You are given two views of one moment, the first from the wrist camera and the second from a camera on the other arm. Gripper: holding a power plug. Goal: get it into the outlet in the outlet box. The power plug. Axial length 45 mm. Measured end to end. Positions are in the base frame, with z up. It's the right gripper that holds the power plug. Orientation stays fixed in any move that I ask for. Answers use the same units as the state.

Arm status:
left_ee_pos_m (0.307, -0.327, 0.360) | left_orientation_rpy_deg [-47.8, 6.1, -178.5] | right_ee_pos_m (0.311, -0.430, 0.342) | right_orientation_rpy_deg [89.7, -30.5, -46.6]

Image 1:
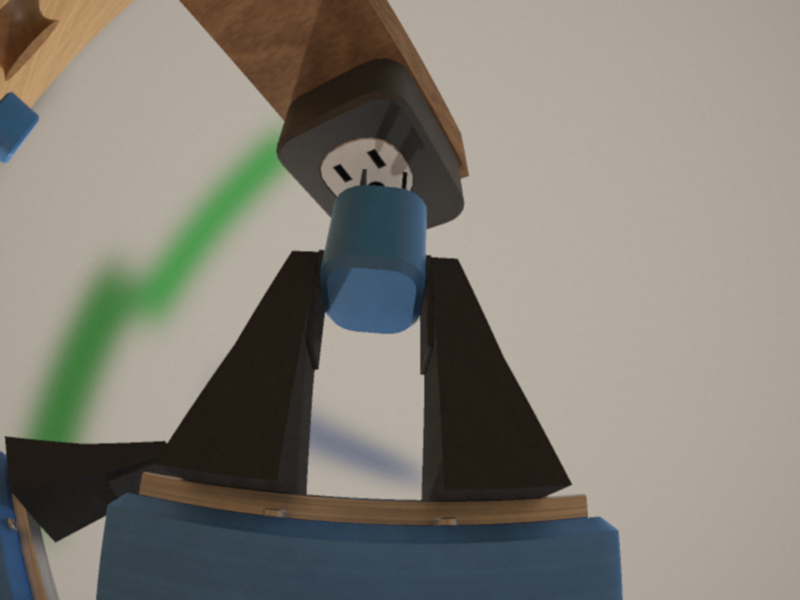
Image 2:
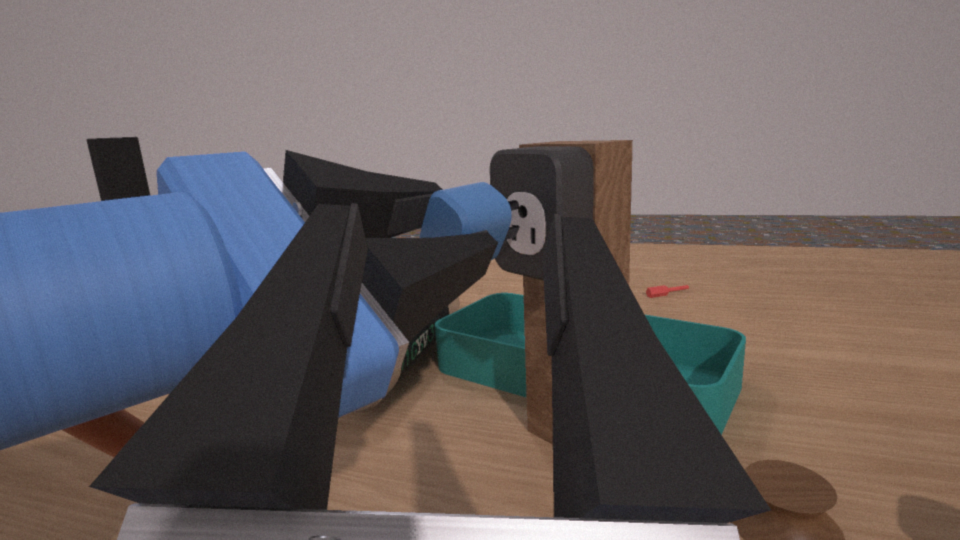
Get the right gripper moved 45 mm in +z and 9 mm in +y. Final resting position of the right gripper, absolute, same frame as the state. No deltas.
(0.311, -0.421, 0.387)
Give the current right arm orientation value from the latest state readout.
[89.7, -30.5, -46.6]
